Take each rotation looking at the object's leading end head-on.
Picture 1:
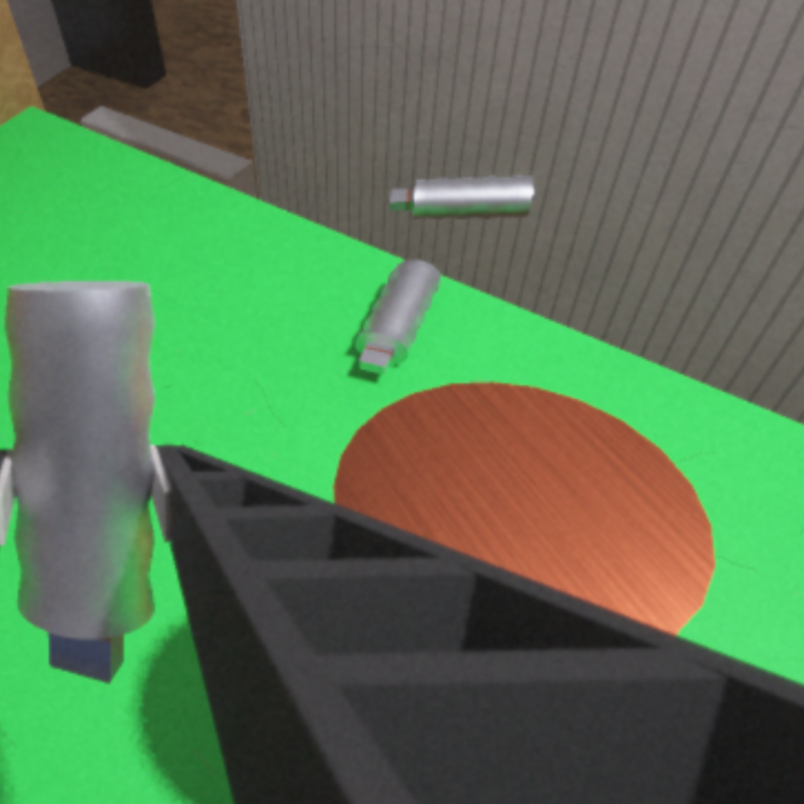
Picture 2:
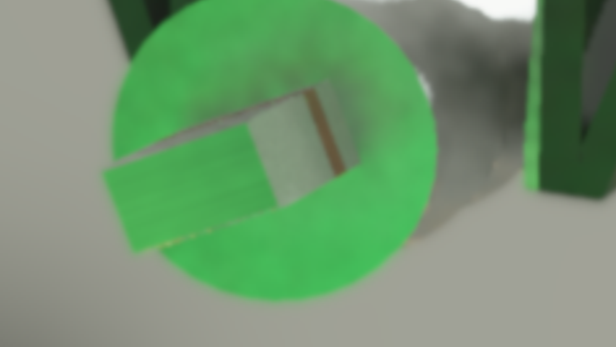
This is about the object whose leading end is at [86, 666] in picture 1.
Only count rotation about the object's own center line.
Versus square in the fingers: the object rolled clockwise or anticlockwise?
anticlockwise

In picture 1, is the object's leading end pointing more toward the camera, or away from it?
away

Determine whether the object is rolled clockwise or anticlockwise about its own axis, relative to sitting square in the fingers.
anticlockwise
